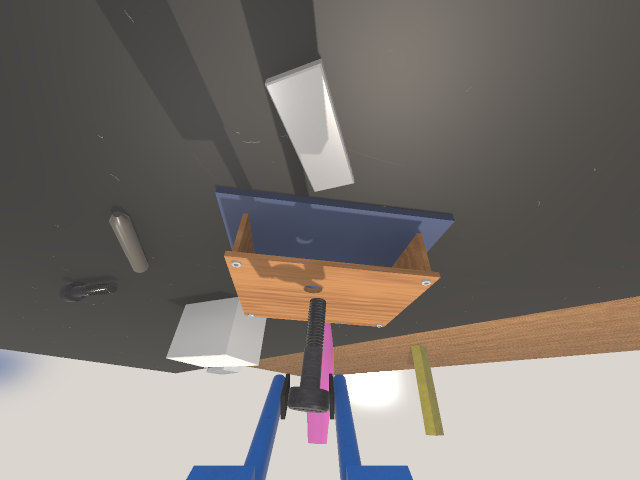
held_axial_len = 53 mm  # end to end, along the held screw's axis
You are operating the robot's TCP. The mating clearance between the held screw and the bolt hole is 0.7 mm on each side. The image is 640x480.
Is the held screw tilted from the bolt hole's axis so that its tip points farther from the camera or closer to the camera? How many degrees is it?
farther, 4.2 degrees
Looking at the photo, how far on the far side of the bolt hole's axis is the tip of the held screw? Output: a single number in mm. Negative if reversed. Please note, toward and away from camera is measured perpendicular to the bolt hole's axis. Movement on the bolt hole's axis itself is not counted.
-0.4
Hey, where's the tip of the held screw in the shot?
x=318, y=301
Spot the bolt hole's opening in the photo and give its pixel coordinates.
x=312, y=289
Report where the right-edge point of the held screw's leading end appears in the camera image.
x=326, y=302
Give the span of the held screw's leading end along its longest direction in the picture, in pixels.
16 px
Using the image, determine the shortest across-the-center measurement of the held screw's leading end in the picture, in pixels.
7 px
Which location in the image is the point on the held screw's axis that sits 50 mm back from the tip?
x=308, y=402
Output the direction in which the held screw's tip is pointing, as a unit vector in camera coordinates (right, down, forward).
[0.08, -0.76, 0.64]
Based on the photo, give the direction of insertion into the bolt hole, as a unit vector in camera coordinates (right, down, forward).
[0.04, -0.81, 0.59]
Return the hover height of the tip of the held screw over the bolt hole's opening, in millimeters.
7.6 mm
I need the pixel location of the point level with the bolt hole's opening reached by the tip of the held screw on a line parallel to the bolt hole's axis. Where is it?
x=318, y=289
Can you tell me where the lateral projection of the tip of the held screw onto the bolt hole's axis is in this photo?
x=312, y=301
